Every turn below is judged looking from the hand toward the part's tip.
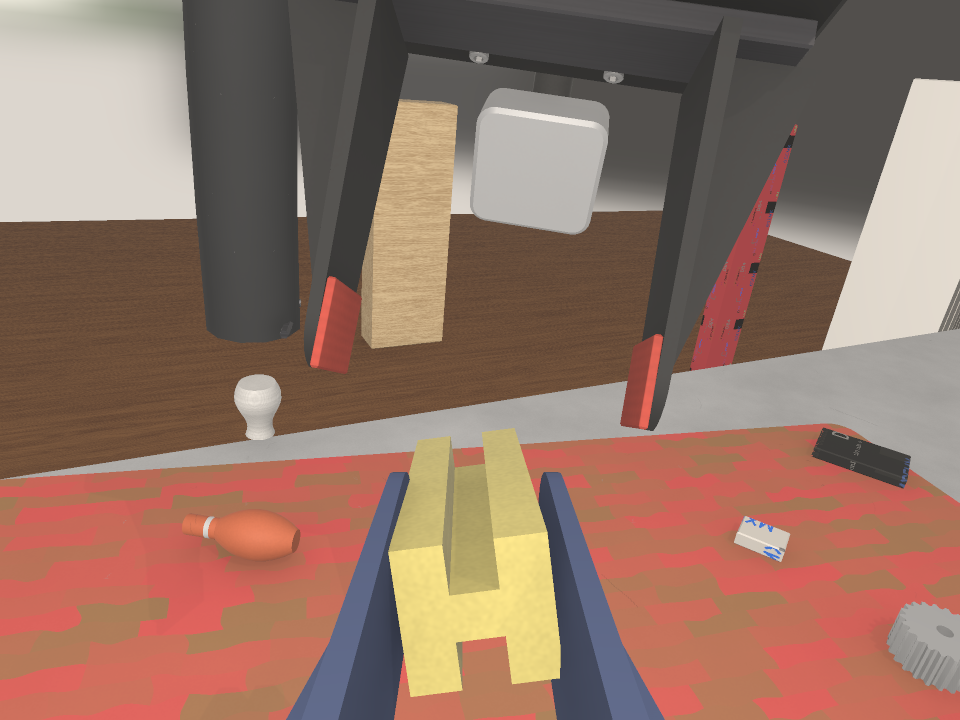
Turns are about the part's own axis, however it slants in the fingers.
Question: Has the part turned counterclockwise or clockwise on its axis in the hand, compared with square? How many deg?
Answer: counterclockwise, 7 degrees
